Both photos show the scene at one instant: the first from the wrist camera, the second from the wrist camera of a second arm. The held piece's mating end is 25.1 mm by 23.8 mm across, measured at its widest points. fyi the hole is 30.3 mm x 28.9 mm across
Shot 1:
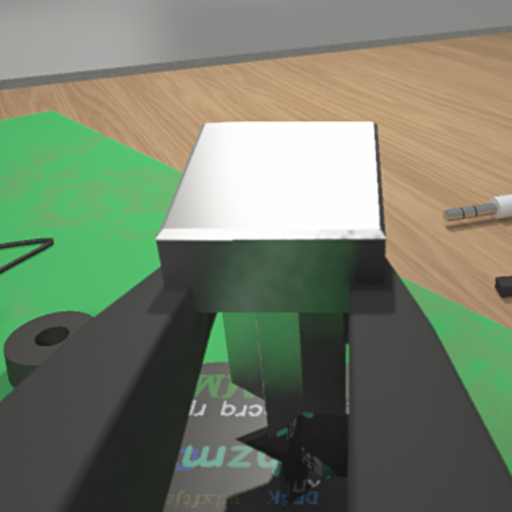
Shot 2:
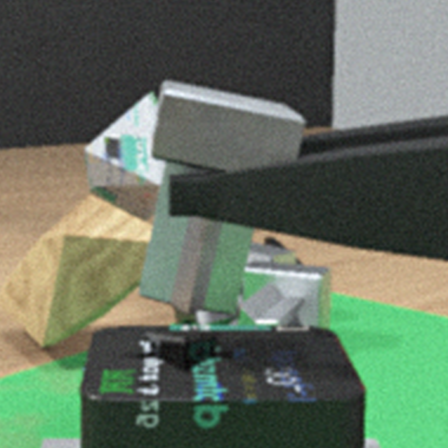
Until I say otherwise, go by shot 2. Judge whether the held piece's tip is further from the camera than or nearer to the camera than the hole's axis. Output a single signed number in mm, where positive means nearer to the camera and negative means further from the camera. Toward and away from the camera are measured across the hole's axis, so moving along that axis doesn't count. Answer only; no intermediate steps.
4
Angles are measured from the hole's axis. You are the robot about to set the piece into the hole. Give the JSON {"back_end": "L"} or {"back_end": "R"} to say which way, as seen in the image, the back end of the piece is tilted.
{"back_end": "R"}
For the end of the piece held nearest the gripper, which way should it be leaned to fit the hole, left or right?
left
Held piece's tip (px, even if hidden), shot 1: (295, 384)
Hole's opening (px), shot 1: (318, 439)
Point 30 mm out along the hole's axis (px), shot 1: (316, 317)
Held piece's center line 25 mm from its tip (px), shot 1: (289, 294)
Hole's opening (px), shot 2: (184, 349)
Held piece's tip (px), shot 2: (185, 301)
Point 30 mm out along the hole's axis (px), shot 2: (184, 237)
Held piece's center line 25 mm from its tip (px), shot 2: (206, 207)
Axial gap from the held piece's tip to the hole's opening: 14 mm
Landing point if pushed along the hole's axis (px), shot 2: (185, 355)
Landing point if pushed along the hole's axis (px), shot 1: (296, 440)
